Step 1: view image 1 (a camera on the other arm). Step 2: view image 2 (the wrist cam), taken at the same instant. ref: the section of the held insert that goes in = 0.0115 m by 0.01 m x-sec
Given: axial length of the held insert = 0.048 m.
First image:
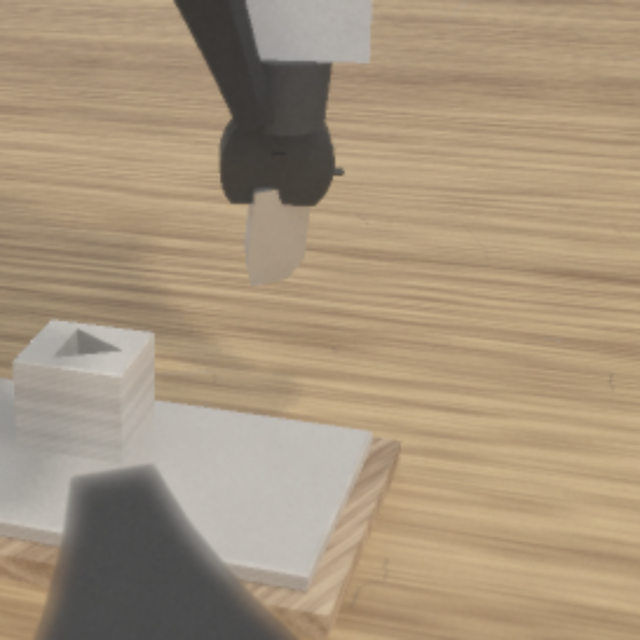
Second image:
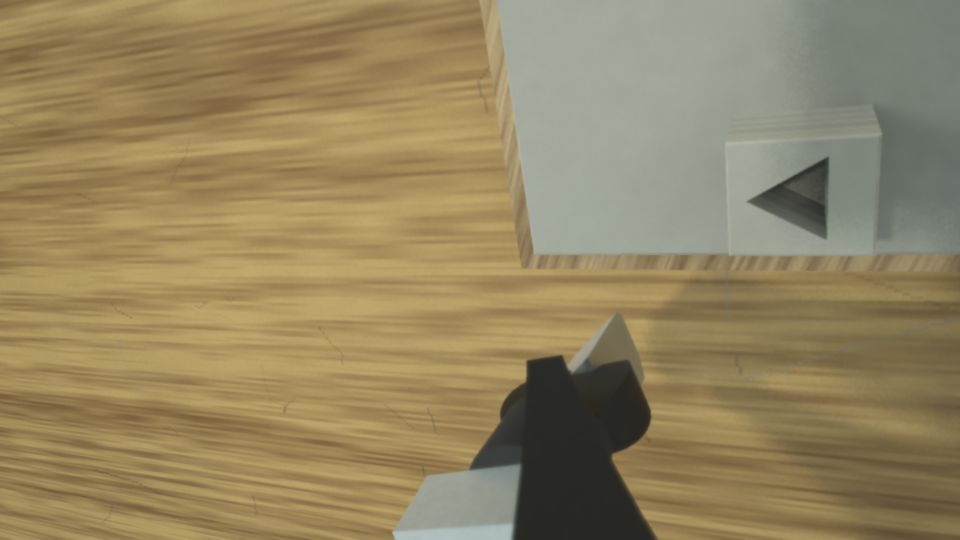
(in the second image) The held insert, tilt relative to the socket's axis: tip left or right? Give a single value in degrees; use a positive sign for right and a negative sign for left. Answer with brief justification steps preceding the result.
Tip at (618, 337)
30 mm back along its center line: (550, 452)
If it were straight, that would be at (565, 458)
The difference has a component of 16.5 px left
At about 8.18 px/mm, that's 16.5 / 8.18 = 2.0 mm
Its rear end leans asin(2.0 / 30) = 4° that way, so its tip points right
=> +4
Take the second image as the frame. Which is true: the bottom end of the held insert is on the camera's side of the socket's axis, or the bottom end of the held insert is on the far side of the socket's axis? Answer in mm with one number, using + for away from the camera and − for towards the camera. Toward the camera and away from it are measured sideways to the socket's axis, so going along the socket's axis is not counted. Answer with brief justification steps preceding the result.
The second image: tip at (618, 337), socket at (799, 200)
The first image: tip at (262, 278), socket at (84, 345)
Let g be the gap along the axis, d the offset away from the second image's camera, and s the offset to the right in the second image
s ≈ -19.9 mm
In the second image it looks 20.8 mm out along the axis: 0.34 g + 0.91 d + 0.25 s = 20.8
In the first image it looks 10.5 mm out along the axis: 0.91 g + 0.34 d + 0.25 s = 10.5
Solving: g = 7.5 mm, d = 25.5 mm
=> +25.5
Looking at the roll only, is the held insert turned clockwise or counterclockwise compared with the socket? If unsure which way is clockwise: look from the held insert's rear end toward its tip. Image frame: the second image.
Counterclockwise
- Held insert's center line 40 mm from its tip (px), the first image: (288, 42)
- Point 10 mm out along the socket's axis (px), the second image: (799, 226)
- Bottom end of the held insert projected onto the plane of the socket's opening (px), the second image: (627, 314)
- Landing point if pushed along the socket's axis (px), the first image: (261, 319)
